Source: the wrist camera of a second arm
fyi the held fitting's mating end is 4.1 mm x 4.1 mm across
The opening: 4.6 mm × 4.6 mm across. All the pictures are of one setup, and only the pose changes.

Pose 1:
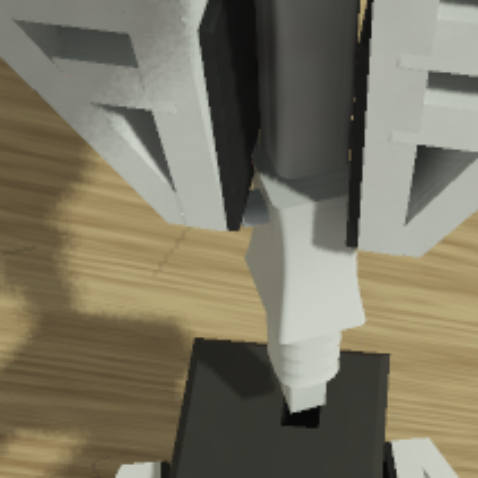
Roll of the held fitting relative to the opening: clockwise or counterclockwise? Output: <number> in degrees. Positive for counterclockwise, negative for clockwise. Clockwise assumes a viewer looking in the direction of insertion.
24.1

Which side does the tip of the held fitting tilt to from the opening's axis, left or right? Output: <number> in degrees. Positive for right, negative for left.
-1.2

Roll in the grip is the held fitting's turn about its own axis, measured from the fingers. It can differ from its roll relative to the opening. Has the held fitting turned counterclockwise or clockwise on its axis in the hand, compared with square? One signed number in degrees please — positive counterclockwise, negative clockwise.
28.1

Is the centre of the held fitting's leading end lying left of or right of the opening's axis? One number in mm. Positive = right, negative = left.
0

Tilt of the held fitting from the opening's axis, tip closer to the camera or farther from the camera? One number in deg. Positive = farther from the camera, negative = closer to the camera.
-7.8

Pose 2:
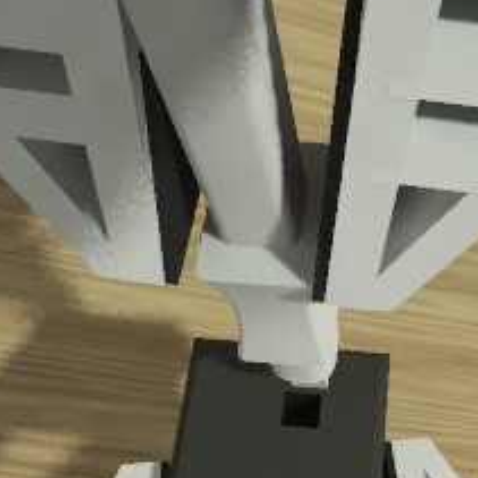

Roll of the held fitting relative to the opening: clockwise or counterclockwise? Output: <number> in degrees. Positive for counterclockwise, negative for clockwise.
-1.8

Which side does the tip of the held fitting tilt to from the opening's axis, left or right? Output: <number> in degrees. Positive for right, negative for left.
5.9

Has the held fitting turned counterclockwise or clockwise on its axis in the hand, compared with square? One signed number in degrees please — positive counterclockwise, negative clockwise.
-0.7

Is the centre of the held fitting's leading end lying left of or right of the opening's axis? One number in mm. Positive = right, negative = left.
1

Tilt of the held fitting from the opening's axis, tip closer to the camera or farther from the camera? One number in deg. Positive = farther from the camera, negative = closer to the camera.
7.9

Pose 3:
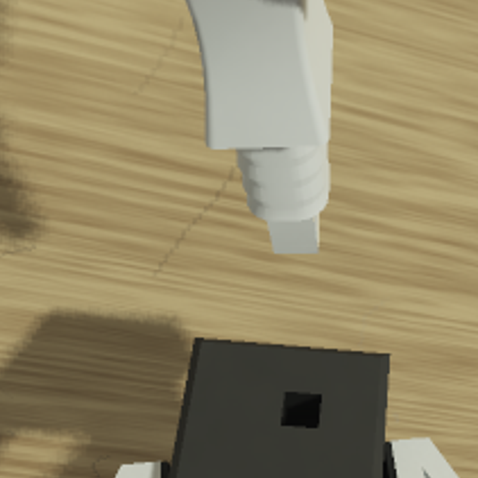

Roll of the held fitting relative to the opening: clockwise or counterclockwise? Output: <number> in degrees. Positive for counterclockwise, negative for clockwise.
3.6

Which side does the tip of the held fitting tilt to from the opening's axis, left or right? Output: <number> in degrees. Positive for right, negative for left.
4.9

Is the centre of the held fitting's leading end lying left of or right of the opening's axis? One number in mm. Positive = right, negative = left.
0

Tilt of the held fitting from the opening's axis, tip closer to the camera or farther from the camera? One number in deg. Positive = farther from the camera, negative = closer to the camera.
0.7

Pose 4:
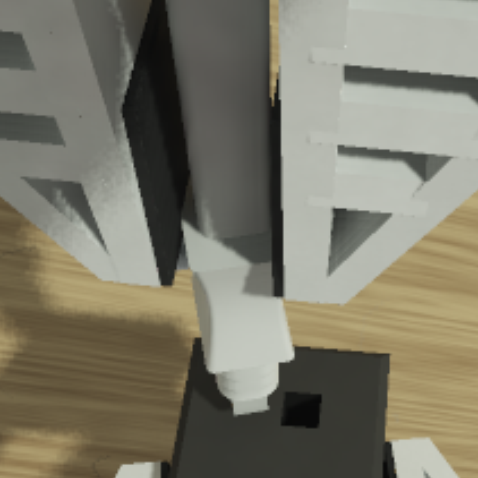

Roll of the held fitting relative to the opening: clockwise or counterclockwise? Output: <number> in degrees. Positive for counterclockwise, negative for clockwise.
17.2

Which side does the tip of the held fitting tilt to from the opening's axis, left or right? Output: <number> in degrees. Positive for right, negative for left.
-2.0

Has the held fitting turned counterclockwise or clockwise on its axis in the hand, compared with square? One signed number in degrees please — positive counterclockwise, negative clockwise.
17.2

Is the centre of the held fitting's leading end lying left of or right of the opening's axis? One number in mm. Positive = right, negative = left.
-6

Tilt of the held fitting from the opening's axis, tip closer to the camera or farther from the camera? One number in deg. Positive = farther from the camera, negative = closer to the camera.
-0.5

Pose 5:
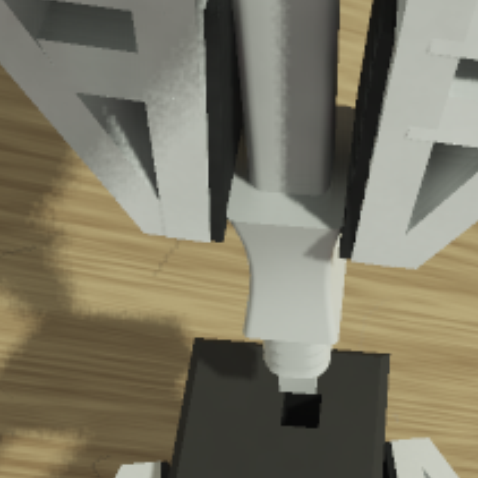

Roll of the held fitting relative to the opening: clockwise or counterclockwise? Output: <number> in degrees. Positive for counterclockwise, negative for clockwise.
0.0

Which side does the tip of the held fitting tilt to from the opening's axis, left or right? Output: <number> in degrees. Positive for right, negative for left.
-0.1

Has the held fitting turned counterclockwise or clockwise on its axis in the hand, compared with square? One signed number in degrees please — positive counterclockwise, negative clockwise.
0.1

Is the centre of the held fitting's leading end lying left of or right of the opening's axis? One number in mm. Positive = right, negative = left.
0

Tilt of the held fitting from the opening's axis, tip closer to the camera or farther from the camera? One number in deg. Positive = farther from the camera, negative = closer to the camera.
-0.1

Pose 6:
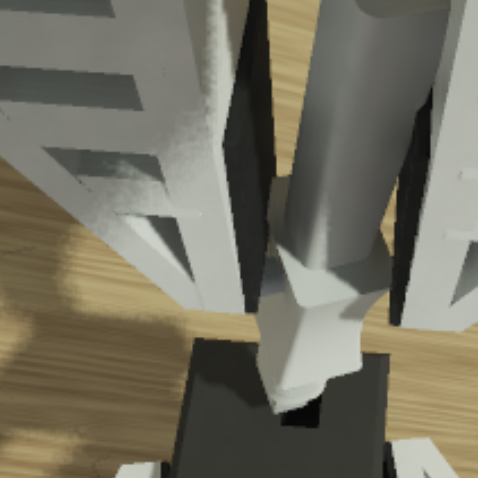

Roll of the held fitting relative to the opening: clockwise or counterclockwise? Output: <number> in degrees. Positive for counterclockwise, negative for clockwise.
24.5

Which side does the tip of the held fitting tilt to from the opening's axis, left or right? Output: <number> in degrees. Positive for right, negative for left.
-7.3

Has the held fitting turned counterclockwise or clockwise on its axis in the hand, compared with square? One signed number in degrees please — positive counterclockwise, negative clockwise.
24.3

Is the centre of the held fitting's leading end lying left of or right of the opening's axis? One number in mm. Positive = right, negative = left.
-2

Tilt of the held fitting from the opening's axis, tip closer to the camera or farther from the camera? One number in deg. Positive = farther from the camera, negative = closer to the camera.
4.7

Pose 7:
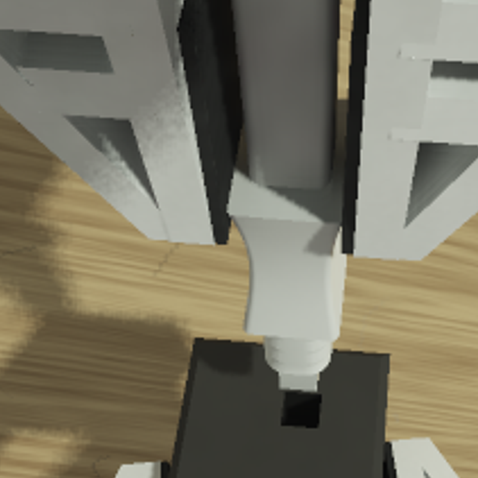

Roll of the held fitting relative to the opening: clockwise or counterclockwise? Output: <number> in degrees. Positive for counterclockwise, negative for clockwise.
0.0

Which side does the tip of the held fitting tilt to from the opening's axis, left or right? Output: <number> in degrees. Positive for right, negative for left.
0.0

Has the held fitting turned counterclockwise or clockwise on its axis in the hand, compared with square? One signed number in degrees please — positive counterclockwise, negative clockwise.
0.0

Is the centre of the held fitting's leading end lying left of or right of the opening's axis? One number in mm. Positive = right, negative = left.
0

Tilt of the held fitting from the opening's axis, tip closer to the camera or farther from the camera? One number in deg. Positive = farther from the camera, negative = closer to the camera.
0.0

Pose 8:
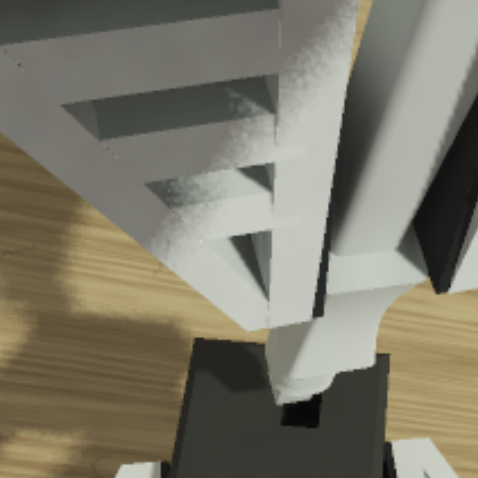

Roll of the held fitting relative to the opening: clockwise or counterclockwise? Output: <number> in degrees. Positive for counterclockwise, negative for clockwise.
19.8

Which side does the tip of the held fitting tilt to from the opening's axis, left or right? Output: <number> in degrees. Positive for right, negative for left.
-9.9

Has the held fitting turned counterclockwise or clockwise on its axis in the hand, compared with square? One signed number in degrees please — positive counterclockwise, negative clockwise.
-0.2

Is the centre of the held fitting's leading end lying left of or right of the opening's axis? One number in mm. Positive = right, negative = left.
-1

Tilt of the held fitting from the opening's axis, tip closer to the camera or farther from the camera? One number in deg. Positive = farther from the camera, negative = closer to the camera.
5.5
